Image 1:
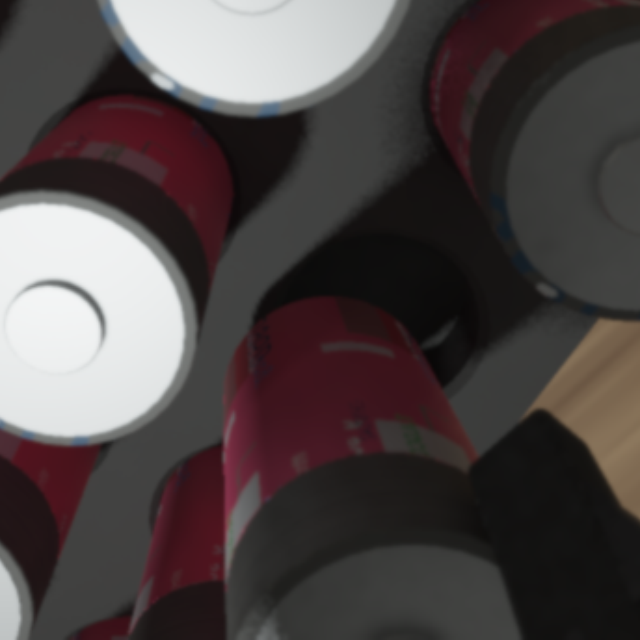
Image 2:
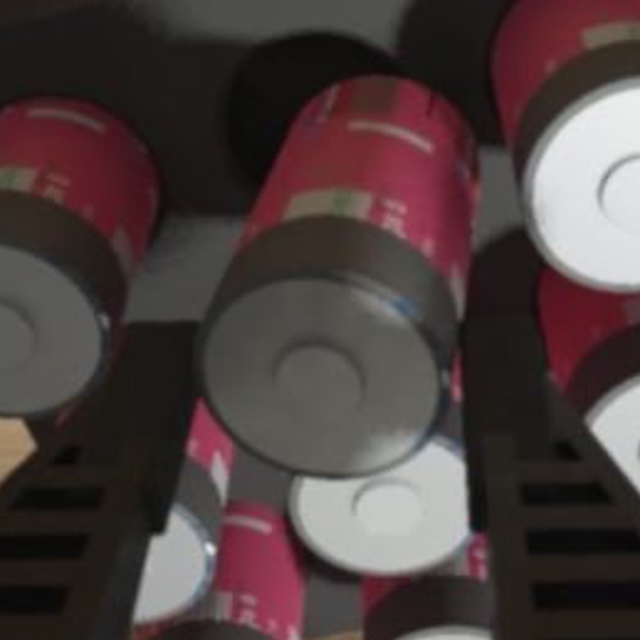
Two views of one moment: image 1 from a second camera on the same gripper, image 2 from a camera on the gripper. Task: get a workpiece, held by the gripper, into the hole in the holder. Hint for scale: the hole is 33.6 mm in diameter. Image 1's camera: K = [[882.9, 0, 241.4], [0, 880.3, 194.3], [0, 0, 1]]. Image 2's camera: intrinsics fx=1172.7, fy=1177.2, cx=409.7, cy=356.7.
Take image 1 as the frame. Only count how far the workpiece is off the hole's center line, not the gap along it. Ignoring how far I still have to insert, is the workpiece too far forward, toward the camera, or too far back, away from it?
It's too far back.
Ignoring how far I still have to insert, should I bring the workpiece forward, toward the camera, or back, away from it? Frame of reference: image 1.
I should bring it forward.
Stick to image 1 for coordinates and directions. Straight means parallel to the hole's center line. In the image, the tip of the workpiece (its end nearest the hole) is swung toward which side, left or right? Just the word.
left
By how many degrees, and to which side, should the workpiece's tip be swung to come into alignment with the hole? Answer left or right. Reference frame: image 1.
6 degrees, right
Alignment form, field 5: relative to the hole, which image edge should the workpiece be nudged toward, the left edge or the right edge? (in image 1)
Right edge
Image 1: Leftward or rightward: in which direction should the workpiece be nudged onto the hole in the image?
Rightward
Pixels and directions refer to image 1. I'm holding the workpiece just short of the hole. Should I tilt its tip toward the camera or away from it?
Toward the camera.
